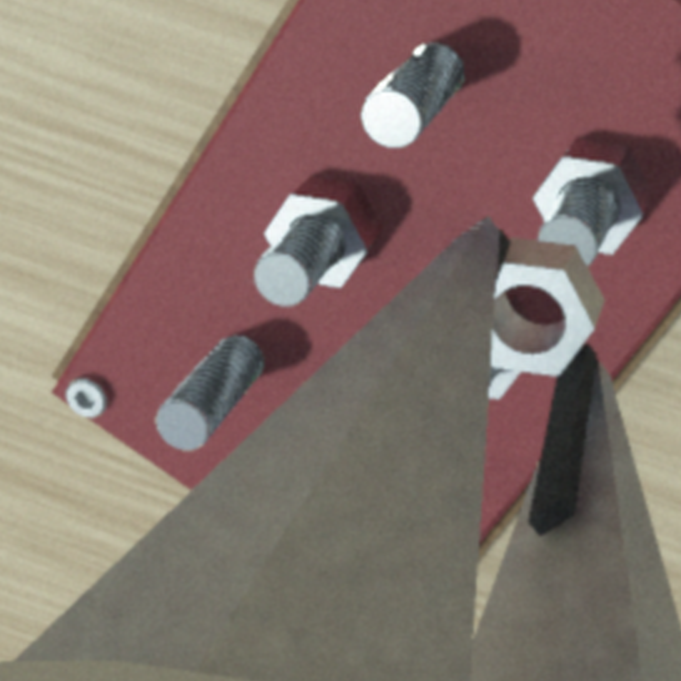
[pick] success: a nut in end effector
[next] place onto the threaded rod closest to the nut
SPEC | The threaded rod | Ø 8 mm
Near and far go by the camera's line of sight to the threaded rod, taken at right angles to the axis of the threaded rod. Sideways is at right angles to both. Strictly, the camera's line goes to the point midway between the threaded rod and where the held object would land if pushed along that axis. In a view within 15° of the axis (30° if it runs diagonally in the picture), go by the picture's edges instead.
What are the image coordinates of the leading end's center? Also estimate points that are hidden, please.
[541, 291]
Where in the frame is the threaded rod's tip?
[567, 245]
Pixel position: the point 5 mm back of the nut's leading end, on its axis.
[531, 311]
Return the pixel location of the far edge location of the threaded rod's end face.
[554, 268]
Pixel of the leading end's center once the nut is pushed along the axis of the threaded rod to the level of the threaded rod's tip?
[576, 226]
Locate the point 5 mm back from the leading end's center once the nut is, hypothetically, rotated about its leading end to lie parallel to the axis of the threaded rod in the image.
[529, 312]
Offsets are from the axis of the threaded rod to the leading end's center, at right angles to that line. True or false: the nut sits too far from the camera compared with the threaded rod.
False
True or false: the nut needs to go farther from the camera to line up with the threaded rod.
True
